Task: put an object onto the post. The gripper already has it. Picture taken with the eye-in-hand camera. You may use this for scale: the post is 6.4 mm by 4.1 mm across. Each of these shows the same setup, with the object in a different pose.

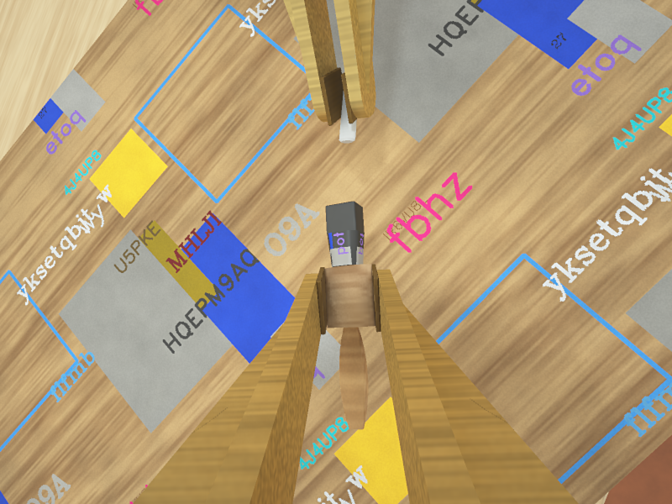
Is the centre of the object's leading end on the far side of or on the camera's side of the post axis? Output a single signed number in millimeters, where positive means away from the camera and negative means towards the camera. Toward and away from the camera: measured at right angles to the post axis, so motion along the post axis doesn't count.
-1

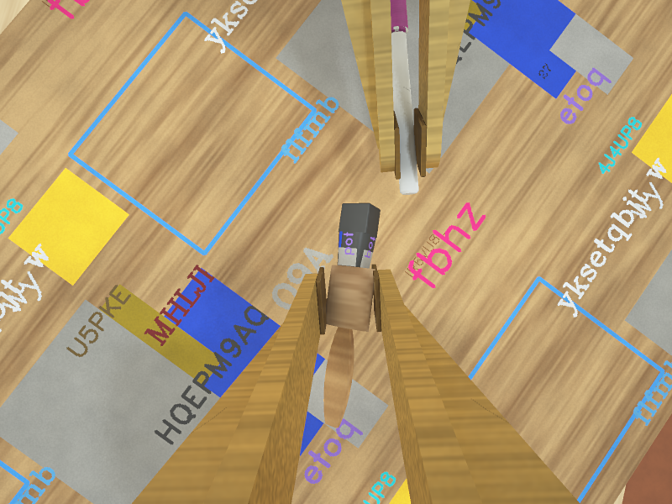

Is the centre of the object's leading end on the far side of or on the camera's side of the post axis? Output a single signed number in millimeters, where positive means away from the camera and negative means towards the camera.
6

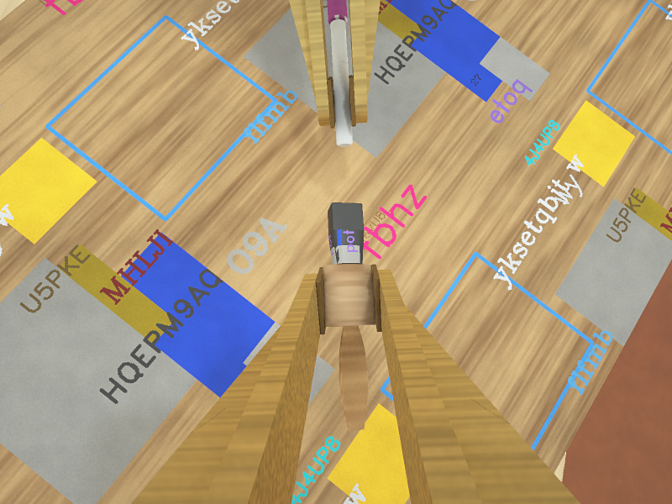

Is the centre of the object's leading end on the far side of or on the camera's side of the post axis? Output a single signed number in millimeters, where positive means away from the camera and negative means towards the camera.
-1

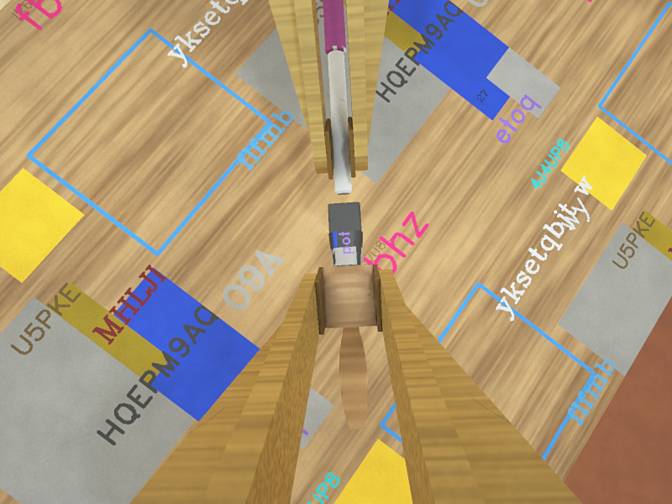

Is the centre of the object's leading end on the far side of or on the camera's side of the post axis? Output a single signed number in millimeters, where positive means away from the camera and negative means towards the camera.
0

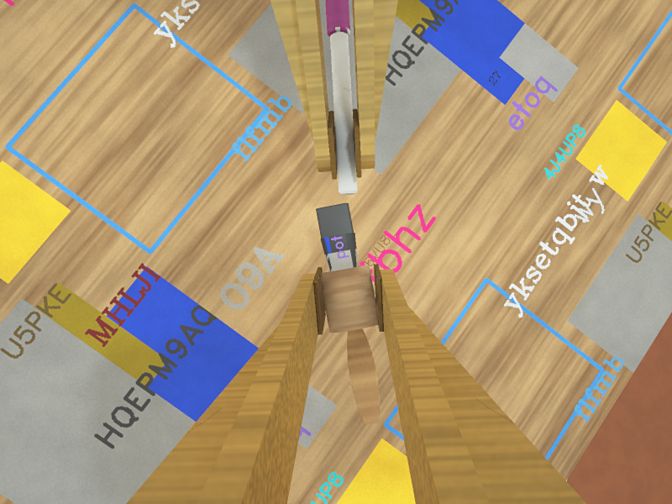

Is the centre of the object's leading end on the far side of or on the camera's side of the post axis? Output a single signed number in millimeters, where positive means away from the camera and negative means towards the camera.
6

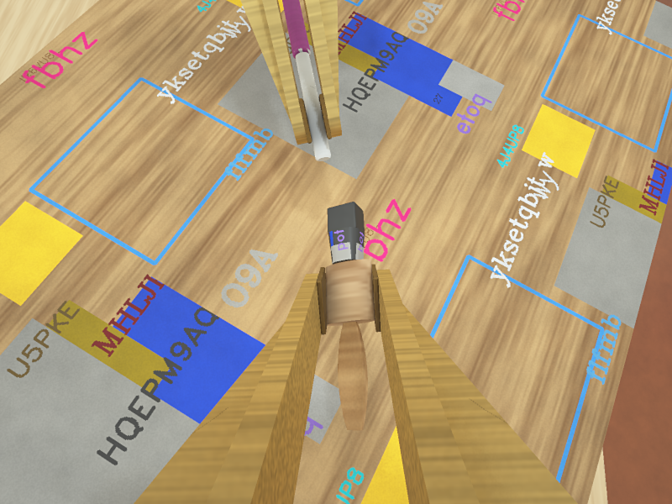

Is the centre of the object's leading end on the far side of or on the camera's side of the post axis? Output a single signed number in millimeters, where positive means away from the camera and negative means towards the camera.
1

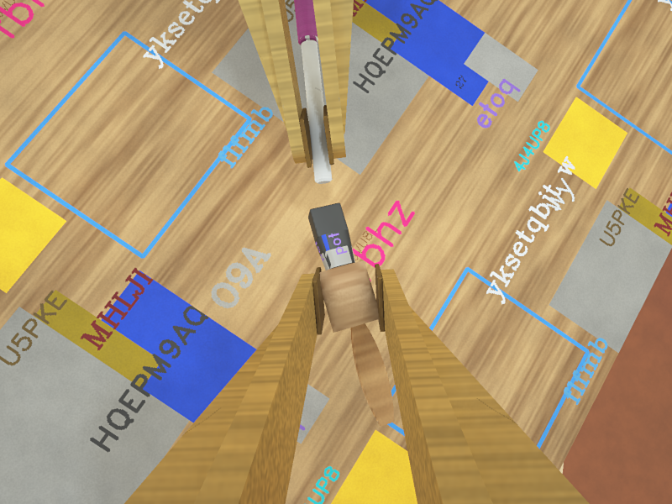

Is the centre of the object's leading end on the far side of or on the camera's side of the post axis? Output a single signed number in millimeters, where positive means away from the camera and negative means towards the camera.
2

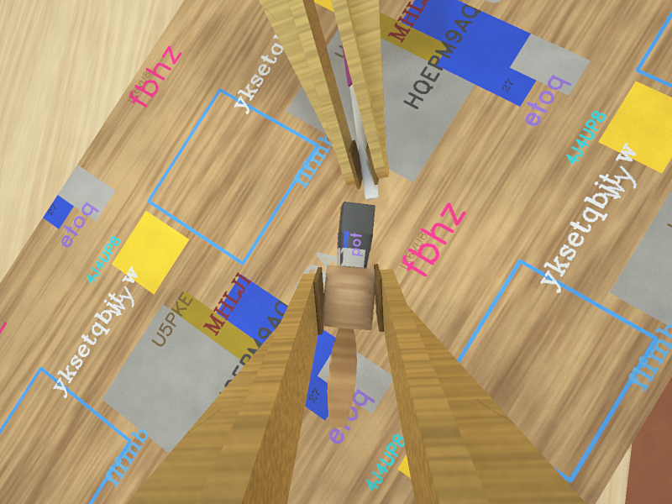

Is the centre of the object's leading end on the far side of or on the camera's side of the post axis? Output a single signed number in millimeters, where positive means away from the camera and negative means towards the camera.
-34
